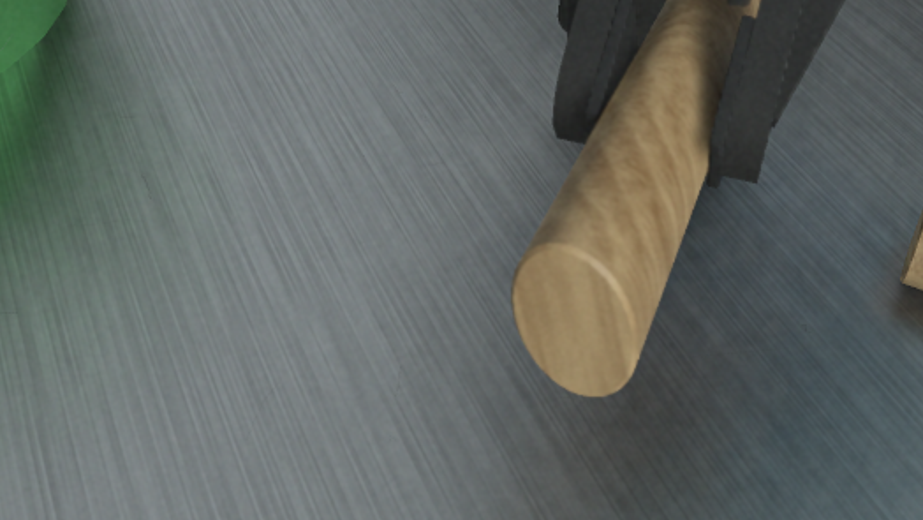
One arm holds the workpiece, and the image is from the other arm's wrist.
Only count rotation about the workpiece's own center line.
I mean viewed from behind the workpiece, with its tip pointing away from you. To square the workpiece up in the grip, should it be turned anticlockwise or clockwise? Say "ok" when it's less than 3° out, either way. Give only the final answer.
Anticlockwise
